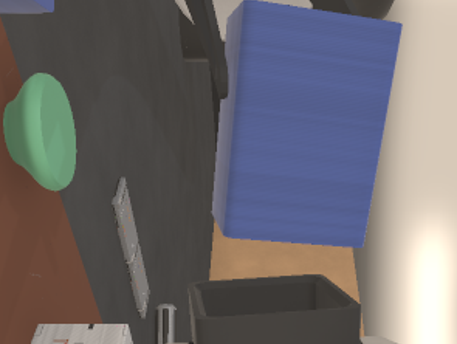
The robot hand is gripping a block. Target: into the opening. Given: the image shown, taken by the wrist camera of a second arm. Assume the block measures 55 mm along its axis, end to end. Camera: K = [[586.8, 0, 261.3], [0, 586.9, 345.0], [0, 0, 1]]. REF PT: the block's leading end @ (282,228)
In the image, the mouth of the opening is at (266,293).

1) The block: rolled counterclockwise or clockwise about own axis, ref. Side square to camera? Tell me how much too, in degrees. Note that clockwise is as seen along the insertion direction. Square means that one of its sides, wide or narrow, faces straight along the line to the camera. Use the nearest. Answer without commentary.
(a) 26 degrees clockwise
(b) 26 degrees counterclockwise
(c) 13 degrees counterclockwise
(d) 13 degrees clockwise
c
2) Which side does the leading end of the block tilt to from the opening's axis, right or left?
Left
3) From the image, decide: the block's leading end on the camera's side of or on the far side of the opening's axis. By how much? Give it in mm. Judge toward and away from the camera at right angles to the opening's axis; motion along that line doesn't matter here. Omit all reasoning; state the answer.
Camera's side, 3.0 mm
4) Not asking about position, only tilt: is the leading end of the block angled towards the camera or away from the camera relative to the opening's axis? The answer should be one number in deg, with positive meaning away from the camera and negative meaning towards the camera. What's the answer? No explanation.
3
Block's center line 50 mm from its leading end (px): (305,42)
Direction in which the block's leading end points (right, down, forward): [-0.11, 0.92, 0.37]
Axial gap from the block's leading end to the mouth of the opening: 20.7 mm
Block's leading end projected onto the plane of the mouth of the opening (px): (283,295)
